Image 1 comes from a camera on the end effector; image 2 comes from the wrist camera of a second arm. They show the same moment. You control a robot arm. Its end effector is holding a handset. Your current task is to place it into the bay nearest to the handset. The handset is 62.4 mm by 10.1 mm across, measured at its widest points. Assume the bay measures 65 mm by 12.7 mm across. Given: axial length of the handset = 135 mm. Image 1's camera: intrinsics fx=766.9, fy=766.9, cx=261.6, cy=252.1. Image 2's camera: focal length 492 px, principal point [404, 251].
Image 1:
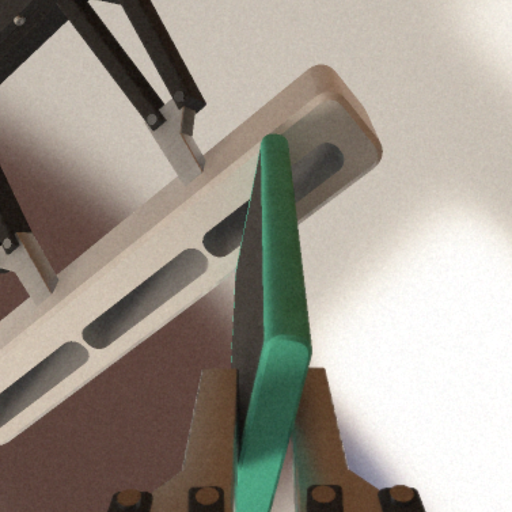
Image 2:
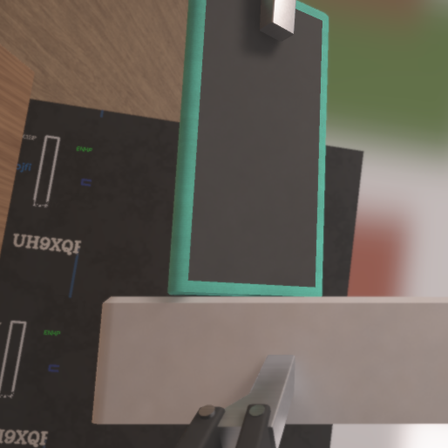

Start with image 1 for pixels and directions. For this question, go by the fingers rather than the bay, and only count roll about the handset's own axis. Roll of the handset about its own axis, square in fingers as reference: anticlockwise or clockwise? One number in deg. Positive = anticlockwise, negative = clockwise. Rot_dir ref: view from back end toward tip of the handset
-12
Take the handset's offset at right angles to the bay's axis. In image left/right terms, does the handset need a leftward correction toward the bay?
No
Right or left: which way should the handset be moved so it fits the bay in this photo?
right
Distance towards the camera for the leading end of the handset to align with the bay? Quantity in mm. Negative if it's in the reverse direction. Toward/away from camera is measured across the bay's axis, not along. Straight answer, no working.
3
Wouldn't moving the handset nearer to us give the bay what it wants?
Yes
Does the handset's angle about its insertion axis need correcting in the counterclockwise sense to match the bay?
No.
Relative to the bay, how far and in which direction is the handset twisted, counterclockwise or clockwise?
It's twisted 39° counterclockwise.
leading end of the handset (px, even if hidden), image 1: [260, 210]
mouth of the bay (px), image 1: [271, 202]
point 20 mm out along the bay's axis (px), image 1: [272, 223]
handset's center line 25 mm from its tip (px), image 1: [261, 239]
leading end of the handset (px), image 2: [251, 297]
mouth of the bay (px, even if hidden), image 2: [238, 299]
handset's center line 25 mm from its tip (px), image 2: [254, 236]
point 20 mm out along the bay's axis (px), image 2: [240, 250]
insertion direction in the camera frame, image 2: [0.00, 0.99, -0.15]
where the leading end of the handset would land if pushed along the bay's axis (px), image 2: [251, 299]
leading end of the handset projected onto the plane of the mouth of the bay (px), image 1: [260, 210]
